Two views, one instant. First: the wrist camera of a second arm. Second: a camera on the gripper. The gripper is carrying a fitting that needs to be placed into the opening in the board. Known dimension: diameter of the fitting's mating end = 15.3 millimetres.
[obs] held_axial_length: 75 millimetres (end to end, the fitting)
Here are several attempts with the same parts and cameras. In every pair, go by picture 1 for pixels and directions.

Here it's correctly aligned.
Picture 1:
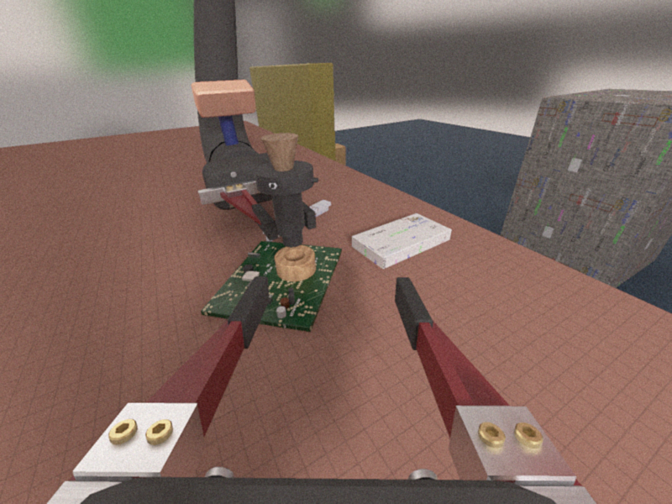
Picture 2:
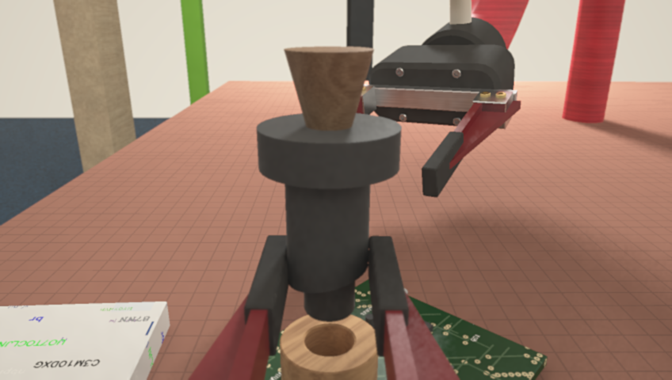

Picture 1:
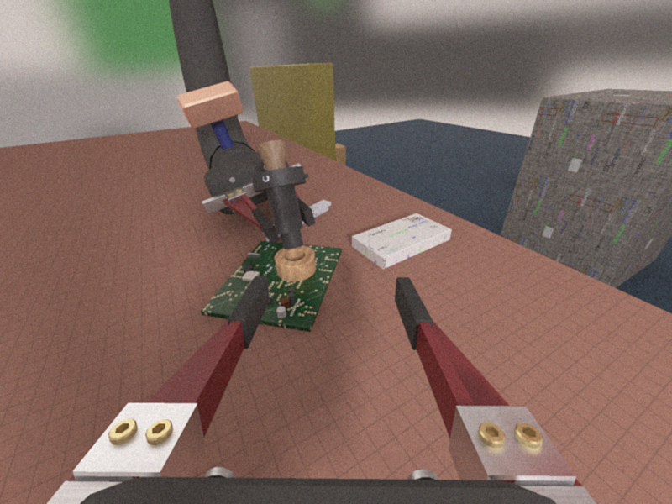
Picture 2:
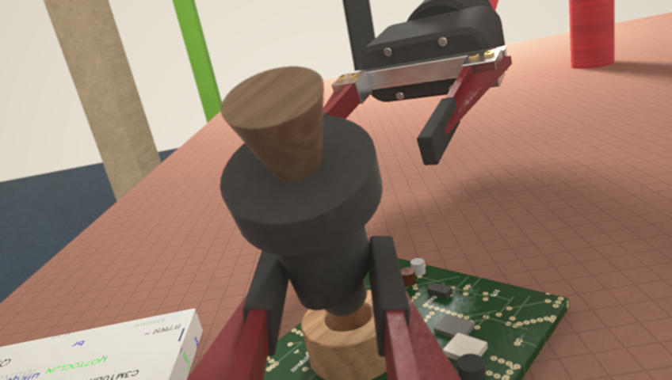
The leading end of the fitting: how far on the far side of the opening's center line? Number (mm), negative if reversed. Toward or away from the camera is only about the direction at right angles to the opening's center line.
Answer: -0.1
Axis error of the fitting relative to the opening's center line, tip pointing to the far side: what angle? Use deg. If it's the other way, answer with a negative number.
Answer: -23

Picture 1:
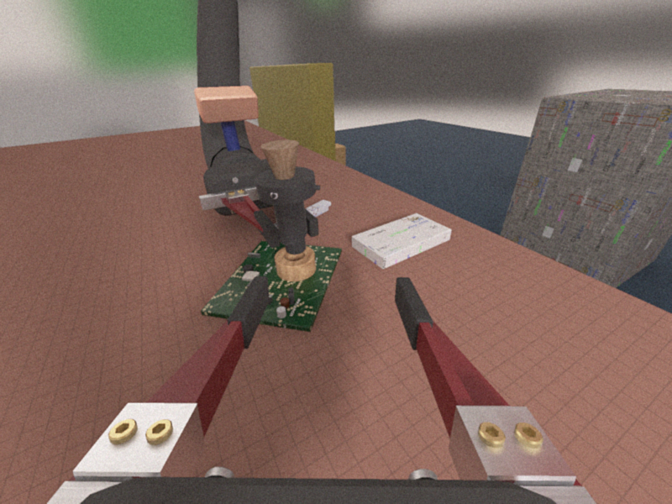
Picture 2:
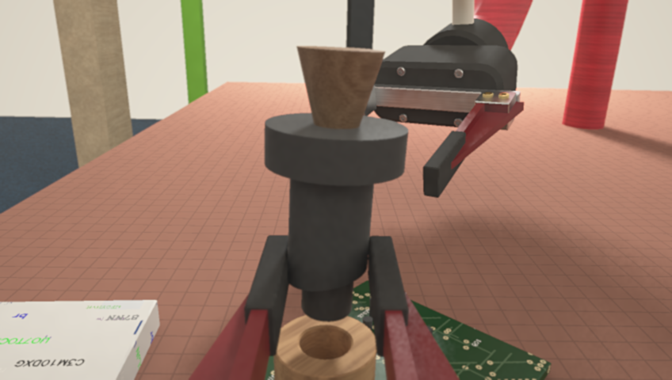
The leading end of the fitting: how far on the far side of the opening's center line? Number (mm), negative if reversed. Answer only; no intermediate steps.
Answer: -4.8
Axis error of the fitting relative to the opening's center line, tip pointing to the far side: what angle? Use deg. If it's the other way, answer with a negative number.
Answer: 2

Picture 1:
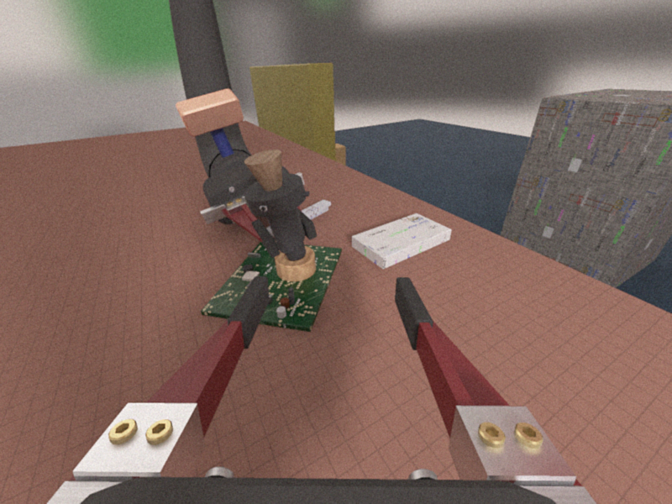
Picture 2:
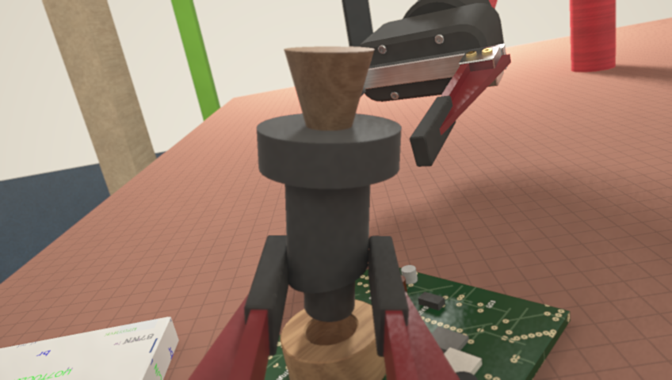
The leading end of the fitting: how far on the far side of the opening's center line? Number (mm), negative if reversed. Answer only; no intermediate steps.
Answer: -4.7
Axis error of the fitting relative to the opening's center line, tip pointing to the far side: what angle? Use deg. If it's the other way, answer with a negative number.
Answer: 3
